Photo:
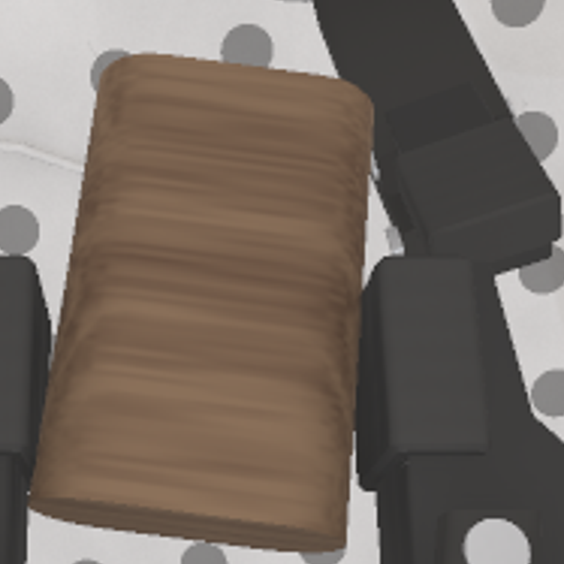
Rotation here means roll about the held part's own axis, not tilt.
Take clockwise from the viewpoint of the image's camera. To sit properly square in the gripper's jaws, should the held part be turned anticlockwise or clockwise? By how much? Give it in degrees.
anticlockwise, 3 degrees

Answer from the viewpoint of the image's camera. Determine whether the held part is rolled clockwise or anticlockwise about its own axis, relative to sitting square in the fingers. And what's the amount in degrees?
clockwise, 3 degrees
